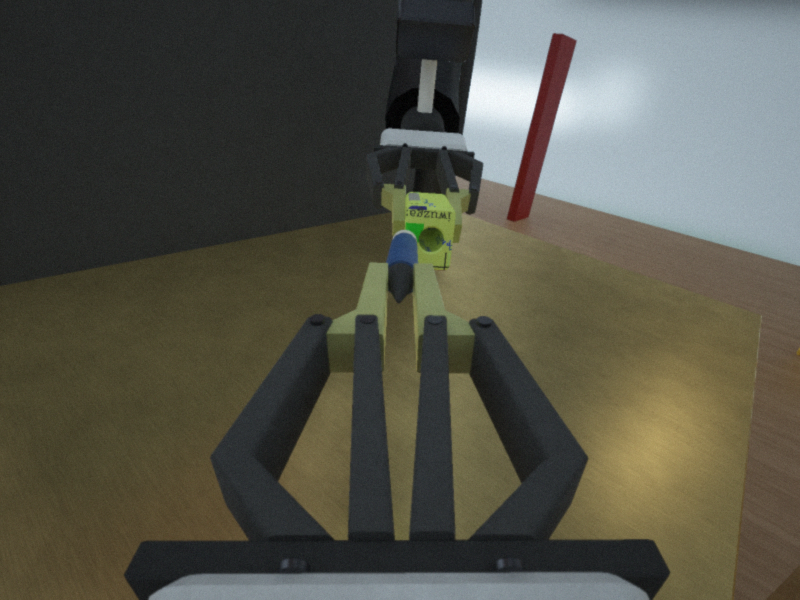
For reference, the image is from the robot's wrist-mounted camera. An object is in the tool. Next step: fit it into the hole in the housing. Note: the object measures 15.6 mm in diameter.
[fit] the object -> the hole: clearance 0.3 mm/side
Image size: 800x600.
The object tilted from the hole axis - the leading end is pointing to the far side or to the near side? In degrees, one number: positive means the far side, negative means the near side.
5.0
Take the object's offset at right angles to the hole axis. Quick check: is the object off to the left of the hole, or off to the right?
It's off to the left.
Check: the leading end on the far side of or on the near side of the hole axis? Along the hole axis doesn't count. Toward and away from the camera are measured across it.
Near side
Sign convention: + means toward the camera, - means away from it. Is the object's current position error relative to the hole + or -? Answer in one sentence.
The error is +.
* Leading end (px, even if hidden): [404, 242]
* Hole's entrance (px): [431, 240]
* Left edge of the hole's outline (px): [418, 242]
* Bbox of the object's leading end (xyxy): [393, 231, 415, 252]
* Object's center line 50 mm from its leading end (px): [402, 260]
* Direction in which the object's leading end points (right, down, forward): [0.01, -0.31, 0.95]
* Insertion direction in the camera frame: [-0.02, -0.39, 0.92]
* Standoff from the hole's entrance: 4.9 mm
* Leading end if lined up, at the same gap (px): [431, 242]
